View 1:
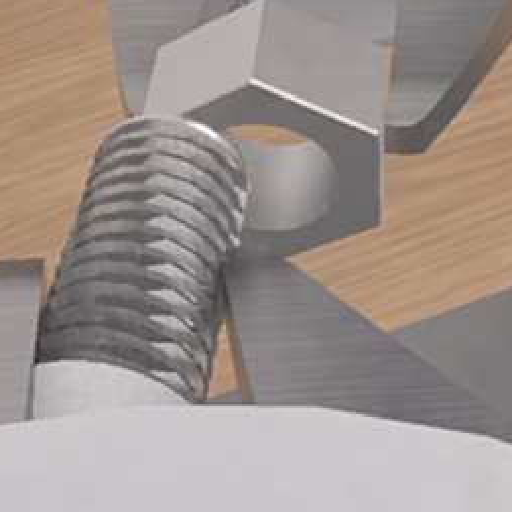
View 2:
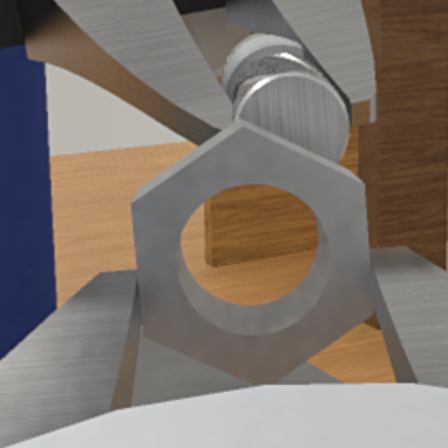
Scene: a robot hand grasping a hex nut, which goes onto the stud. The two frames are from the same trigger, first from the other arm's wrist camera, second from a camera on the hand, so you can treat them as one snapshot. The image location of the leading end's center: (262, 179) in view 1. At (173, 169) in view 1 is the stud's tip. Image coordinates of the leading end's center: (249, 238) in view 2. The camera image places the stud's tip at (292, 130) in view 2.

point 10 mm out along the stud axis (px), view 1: (190, 106)
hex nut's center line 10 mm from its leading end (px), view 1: (271, 116)
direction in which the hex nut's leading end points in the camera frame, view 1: [-0.16, 0.73, -0.66]
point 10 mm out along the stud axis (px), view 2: (296, 143)
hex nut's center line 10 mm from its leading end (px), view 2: (252, 253)
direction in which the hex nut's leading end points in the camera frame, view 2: [-0.08, -0.11, 0.99]
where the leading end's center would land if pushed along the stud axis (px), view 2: (248, 217)
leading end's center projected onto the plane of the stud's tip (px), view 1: (248, 251)
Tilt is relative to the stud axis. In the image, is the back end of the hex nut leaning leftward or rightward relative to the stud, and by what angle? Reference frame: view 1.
Leftward, 2.2°
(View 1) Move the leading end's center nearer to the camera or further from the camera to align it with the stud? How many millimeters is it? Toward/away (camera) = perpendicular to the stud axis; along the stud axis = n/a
9.0 mm nearer
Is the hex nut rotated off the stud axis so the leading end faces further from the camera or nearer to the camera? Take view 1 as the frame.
further
